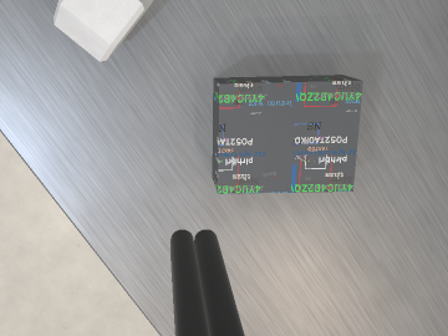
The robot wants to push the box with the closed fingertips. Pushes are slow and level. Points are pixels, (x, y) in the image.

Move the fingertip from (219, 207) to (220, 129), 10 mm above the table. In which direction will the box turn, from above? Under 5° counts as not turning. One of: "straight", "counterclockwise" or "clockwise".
clockwise
